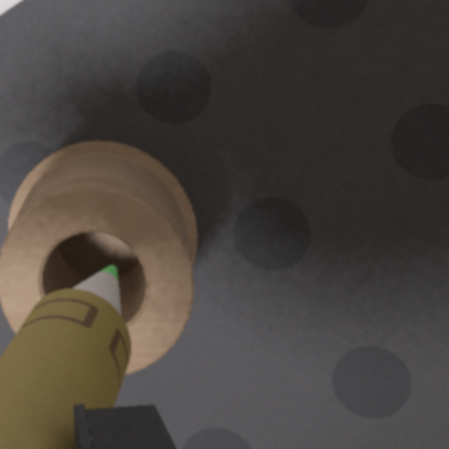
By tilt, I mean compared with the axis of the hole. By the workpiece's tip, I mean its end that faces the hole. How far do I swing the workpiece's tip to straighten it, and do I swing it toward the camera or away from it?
2°, away from the camera

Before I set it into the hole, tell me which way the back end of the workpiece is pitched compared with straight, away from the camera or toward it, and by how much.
Away from the camera by 2°

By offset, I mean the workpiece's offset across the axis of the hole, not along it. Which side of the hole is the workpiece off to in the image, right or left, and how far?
Right, 2.7 mm

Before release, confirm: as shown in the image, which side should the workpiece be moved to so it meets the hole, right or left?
Left

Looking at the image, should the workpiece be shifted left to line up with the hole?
Yes

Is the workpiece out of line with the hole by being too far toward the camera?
Yes

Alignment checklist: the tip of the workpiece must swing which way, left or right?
left

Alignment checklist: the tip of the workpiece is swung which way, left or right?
right

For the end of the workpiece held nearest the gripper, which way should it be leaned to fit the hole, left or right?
right
